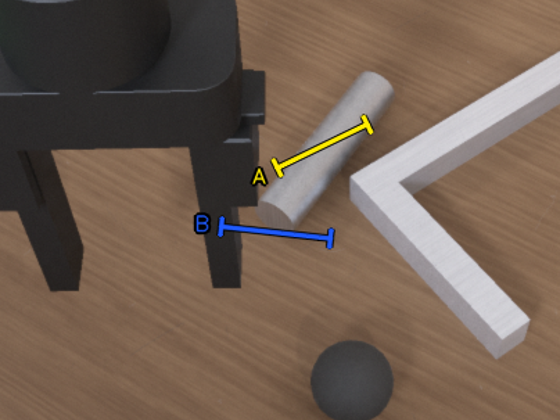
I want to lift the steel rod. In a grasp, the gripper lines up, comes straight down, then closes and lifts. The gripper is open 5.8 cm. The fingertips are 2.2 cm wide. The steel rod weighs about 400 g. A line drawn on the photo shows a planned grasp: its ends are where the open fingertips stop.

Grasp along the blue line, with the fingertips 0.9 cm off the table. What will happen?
It slips out as the fingers close.
